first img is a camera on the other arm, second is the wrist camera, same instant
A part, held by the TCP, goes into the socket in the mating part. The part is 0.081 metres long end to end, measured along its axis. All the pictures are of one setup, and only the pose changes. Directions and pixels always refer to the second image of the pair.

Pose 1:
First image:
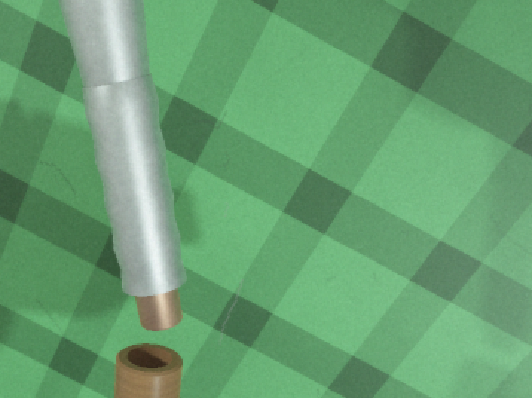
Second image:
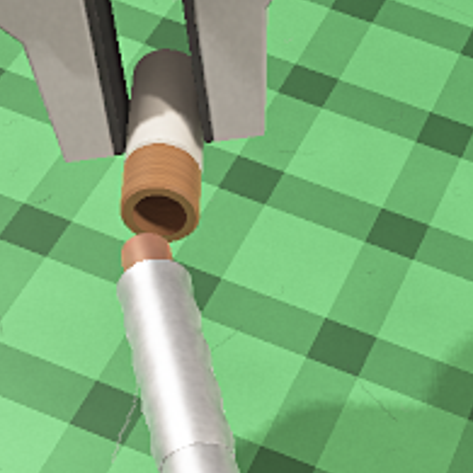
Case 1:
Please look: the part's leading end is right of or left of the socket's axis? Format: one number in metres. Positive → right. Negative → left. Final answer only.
-0.001
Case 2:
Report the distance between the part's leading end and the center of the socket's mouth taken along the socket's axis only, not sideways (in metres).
0.006

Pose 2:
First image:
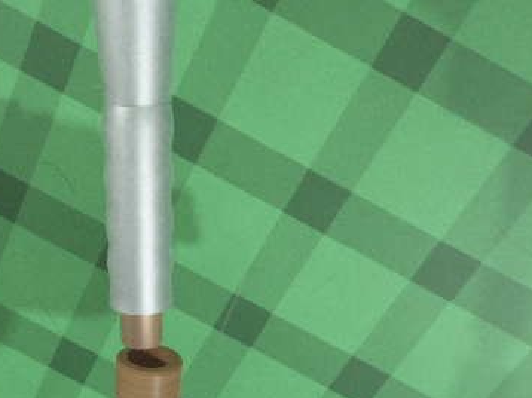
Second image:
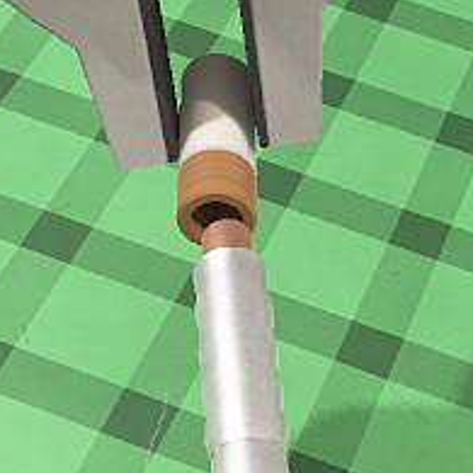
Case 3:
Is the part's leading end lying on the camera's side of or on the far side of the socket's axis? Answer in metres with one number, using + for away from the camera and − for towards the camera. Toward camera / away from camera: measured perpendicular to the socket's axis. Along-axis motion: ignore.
0.000
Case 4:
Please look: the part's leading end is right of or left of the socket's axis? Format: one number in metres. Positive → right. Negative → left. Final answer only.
0.001
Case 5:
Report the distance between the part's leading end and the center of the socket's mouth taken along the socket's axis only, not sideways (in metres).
0.003

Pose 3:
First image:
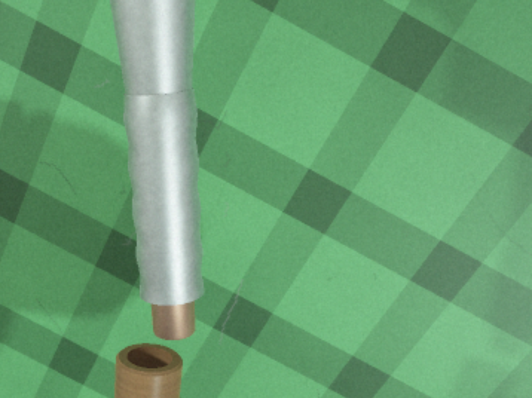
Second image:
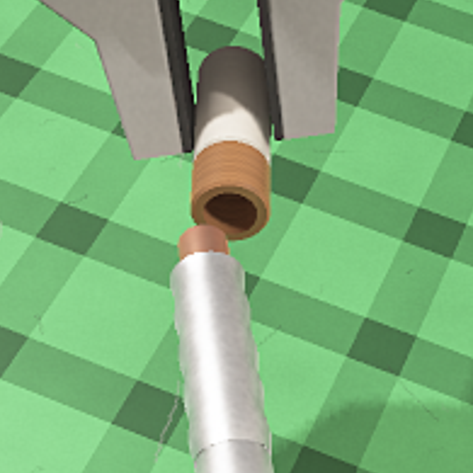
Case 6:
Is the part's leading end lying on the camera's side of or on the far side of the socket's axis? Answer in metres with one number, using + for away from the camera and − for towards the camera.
0.001
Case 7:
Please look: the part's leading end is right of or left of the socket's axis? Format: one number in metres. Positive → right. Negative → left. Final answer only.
-0.003
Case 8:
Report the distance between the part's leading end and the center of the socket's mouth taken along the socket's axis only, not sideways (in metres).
0.004

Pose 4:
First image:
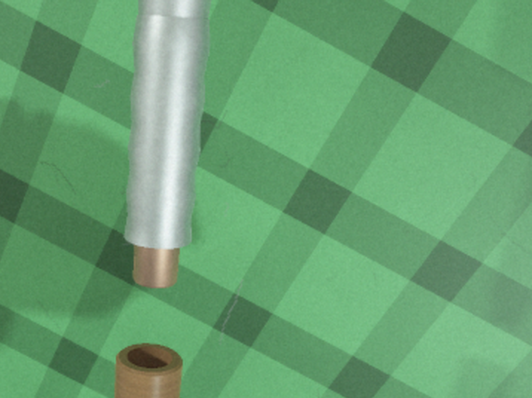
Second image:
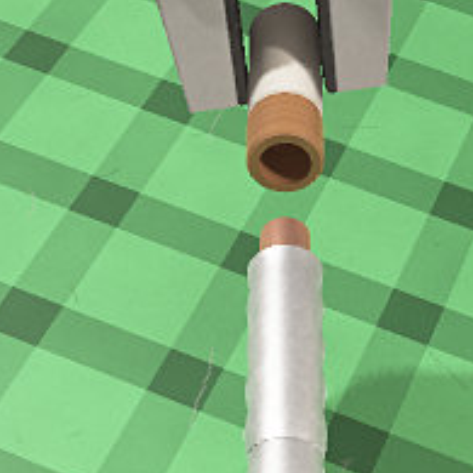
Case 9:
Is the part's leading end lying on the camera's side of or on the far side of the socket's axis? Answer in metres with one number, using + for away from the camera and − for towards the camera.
0.000
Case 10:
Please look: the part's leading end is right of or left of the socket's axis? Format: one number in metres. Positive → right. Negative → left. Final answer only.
0.000
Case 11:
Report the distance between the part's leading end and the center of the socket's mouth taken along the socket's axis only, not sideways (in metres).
0.011

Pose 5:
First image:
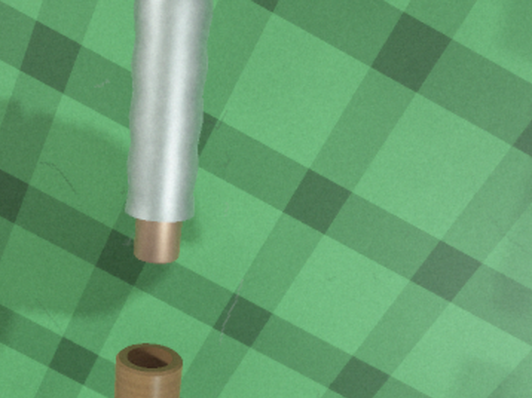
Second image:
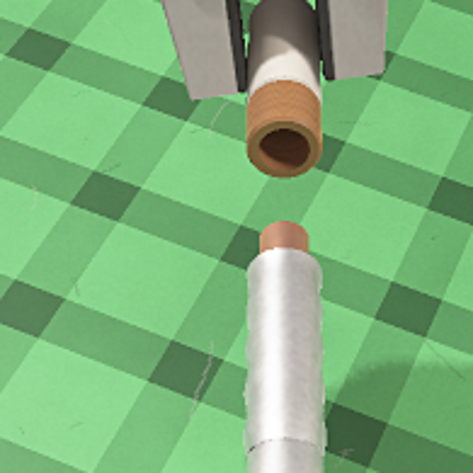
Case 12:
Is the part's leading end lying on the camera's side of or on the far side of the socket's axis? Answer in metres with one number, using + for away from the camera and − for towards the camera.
0.000
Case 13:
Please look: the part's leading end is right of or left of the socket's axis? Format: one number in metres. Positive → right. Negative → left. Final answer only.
0.000
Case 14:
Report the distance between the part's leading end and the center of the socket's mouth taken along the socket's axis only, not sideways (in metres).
0.015
